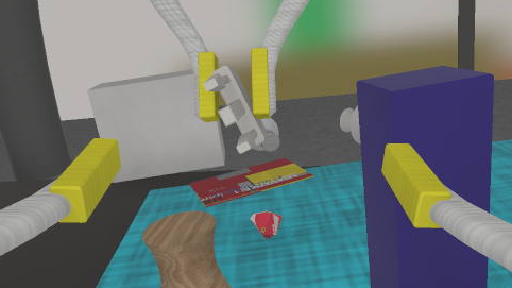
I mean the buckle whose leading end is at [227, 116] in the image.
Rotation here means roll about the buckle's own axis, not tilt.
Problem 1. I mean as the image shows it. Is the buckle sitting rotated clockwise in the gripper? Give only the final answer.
No
